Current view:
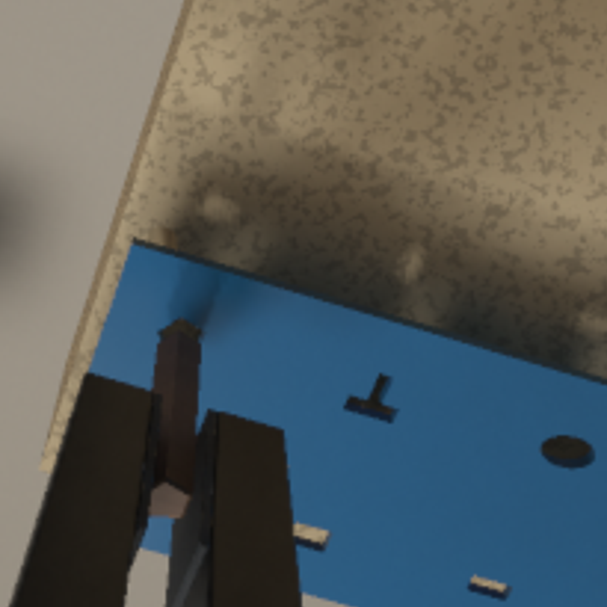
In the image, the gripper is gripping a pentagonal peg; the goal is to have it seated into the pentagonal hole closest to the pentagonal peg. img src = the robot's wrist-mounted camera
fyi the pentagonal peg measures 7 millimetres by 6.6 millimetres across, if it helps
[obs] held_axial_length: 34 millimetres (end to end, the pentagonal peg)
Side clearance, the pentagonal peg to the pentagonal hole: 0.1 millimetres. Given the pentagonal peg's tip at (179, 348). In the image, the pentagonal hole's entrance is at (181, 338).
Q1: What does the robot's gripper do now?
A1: It's lined up and straight, so guide it straight in.

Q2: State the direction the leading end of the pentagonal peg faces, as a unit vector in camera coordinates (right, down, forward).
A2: [0.05, -0.38, 0.92]

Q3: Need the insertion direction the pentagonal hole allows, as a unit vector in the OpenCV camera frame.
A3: [0.06, -0.39, 0.92]

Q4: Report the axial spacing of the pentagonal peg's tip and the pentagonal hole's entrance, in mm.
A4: 2.6

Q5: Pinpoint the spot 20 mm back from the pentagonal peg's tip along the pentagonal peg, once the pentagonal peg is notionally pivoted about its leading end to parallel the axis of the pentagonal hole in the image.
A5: (171, 431)

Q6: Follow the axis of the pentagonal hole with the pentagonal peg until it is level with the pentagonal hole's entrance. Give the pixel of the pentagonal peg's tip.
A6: (180, 338)

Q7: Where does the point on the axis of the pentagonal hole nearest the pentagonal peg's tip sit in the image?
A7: (180, 348)

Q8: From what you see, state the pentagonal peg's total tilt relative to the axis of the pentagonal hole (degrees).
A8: 1
